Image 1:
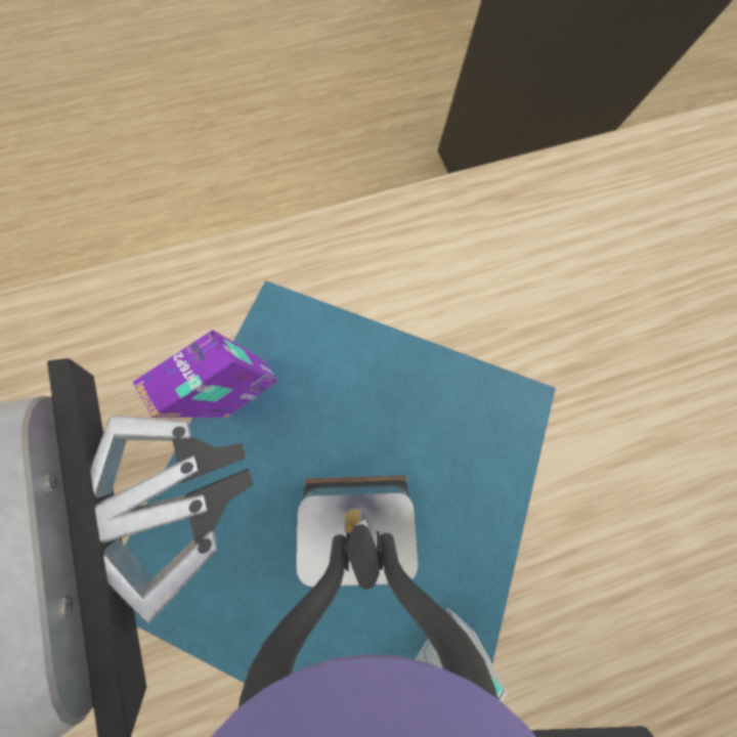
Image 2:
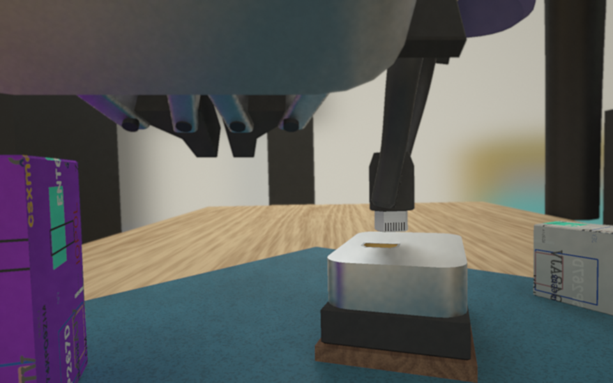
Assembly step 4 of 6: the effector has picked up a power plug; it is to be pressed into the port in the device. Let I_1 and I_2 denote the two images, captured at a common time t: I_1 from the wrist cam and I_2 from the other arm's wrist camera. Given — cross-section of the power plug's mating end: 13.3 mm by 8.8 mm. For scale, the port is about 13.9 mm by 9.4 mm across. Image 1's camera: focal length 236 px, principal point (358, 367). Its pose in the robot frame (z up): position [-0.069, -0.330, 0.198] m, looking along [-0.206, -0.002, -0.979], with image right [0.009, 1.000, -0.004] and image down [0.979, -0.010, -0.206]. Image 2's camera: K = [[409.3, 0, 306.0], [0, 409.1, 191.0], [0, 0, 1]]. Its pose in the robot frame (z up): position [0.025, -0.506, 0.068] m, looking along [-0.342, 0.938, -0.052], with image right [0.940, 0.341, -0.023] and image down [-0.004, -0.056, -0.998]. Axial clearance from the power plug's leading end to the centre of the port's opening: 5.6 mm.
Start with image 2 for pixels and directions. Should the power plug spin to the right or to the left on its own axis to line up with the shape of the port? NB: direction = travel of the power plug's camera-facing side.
left
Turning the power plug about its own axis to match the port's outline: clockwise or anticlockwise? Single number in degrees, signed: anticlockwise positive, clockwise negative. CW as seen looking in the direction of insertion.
-22
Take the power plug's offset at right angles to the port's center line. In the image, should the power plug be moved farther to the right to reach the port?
No
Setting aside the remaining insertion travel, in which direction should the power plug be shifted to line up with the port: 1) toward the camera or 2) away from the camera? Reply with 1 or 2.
1
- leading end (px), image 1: (362, 534)
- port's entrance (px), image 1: (352, 522)
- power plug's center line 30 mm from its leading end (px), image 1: (363, 565)
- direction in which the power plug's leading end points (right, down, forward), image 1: [0.00, 0.21, 0.98]
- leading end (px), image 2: (392, 230)
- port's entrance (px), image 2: (379, 245)
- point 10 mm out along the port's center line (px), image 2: (379, 221)
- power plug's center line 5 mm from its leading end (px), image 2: (392, 218)
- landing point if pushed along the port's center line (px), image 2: (392, 243)
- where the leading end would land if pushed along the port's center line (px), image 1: (362, 530)
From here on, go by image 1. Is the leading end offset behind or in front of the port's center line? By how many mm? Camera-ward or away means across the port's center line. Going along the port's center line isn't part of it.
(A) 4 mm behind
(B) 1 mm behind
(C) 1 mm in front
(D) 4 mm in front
A
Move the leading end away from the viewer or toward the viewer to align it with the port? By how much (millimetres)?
toward, 4 mm
